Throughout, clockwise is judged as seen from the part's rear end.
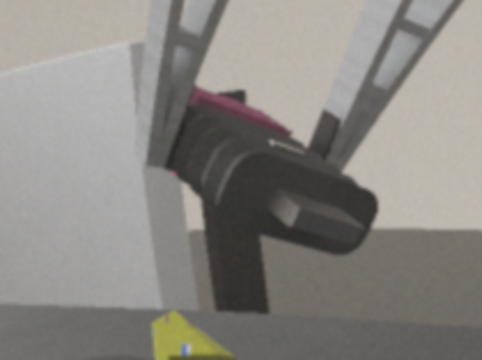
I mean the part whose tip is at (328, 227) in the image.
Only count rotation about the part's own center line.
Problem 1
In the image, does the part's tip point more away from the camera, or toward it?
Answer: toward
